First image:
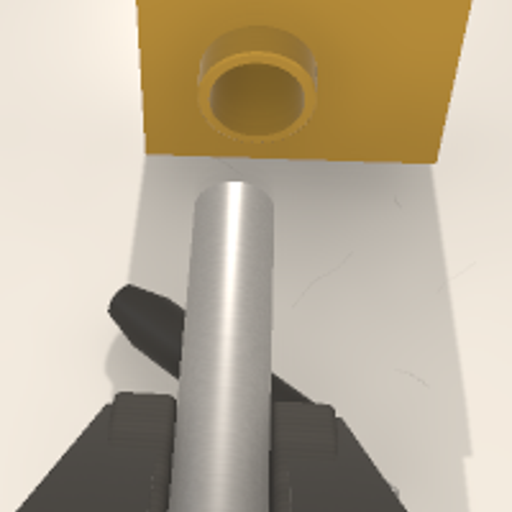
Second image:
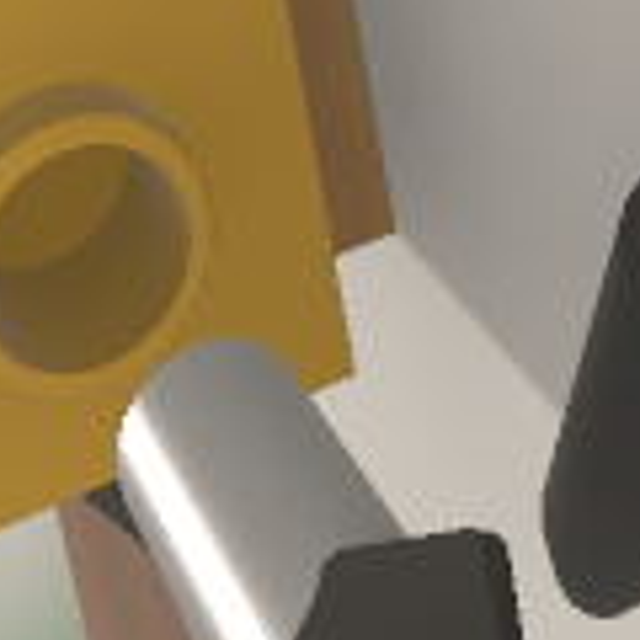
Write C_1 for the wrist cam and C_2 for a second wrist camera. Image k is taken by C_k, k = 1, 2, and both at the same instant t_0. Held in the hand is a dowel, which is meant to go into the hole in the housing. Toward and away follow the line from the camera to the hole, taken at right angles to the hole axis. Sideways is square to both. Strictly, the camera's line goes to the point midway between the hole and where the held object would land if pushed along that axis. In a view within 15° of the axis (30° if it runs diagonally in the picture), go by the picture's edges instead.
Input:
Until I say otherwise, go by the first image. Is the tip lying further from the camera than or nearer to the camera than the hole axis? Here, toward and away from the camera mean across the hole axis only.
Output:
further
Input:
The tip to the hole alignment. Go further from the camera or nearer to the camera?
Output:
nearer
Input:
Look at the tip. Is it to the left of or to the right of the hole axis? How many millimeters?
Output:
3 mm left
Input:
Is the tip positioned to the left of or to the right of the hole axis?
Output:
left
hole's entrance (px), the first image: [256, 100]
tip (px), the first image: [234, 203]
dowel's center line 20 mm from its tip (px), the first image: [229, 308]
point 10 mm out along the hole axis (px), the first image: [255, 143]
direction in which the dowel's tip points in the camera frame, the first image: [0.07, -0.76, 0.65]
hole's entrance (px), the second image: [84, 258]
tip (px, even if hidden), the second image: [207, 430]
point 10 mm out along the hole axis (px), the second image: [120, 321]
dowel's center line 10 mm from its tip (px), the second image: [257, 514]
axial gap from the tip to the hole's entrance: 21 mm
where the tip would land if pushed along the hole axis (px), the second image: [121, 285]
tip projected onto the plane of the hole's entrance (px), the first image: [239, 110]
